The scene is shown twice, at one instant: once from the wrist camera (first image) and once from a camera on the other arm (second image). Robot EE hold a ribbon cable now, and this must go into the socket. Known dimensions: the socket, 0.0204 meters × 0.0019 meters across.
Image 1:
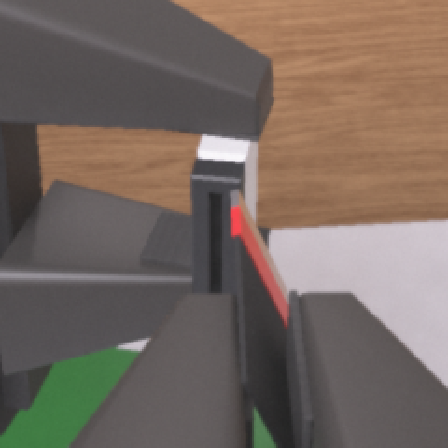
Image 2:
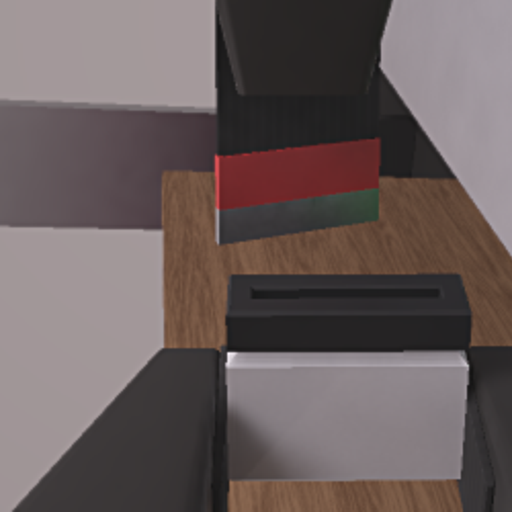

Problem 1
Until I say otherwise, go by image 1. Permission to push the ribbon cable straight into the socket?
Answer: No. Tilt the ribbon cable's rear end 9.5 deg left, pivoting on its leading end. Twist it 22.5 deg clockwise, as seen from its rear end. Move the ribbon cable 6 mm left and 6 mm away from the camera. Then push it straight in.
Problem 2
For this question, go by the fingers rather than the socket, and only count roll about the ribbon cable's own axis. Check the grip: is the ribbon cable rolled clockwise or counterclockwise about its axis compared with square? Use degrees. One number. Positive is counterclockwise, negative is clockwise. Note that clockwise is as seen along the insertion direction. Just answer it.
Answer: 22.5
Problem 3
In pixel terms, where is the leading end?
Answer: [259, 241]
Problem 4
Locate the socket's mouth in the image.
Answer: [215, 249]
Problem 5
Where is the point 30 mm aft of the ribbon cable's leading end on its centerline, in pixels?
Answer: [272, 401]
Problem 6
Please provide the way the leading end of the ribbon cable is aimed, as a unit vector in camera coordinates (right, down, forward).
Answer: [-0.03, -0.42, 0.91]
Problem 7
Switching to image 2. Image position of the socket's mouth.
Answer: [347, 291]
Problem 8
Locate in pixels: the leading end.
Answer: [299, 230]
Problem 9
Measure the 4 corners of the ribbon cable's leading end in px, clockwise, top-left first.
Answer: [216, 241], [373, 217], [378, 220], [219, 245]
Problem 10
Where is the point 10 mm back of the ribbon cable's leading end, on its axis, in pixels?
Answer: [299, 146]
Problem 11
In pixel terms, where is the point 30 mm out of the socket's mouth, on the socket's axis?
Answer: [354, 33]
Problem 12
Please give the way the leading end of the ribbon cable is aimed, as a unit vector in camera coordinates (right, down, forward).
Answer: [0.00, 0.98, 0.17]
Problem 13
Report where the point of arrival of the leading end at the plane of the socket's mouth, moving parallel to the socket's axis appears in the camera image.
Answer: [299, 256]
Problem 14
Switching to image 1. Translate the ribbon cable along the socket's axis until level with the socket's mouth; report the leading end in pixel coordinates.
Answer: [262, 226]
